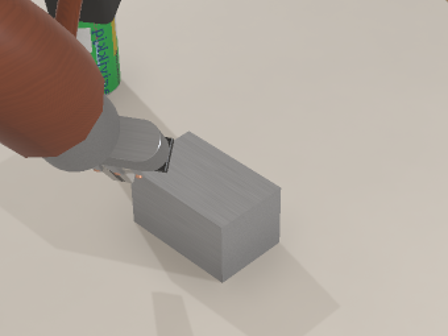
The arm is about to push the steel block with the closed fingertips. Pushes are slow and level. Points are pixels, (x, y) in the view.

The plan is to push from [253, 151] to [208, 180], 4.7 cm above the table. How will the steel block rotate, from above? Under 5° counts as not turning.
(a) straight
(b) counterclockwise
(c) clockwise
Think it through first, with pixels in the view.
In the view, it goes mostly left.
The center of mass is at [205, 205]. Projected to the push's height, it's at [204, 182].
The push's line passes through the center of mass.
Pushing left, through the center of mass, slides it with almost no turn.
Answer: a
